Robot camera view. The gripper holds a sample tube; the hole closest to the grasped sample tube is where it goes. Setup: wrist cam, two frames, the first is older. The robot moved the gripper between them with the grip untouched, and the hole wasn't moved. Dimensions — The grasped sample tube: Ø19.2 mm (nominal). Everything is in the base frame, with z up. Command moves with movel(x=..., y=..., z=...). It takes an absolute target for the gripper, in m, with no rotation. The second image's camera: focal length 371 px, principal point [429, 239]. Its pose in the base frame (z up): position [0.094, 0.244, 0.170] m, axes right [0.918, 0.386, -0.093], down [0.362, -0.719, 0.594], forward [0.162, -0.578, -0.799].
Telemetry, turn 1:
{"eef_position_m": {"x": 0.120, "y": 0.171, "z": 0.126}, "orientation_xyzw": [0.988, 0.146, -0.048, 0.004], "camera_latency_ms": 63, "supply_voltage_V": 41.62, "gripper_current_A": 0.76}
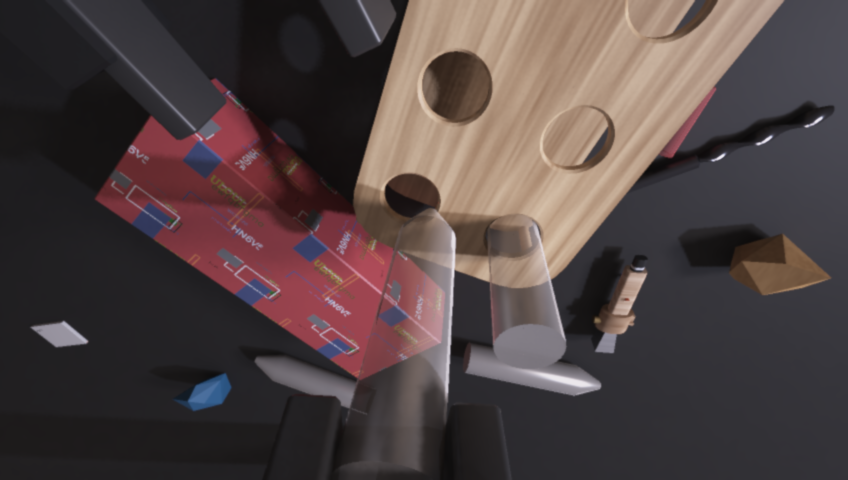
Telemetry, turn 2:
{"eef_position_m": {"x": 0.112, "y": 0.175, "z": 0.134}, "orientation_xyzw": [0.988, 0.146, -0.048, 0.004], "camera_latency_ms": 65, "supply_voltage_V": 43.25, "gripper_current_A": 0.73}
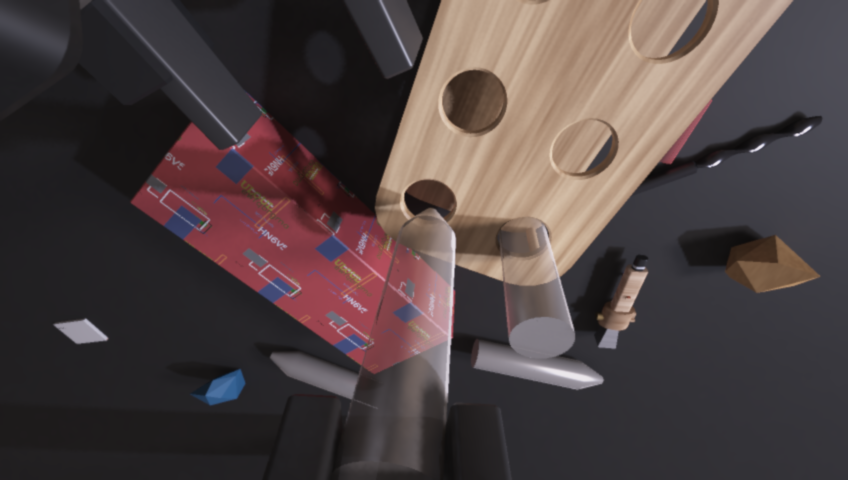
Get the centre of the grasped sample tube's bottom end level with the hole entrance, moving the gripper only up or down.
movel(x=0.112, y=0.175, z=0.125)
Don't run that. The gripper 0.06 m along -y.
movel(x=0.112, y=0.115, z=0.134)
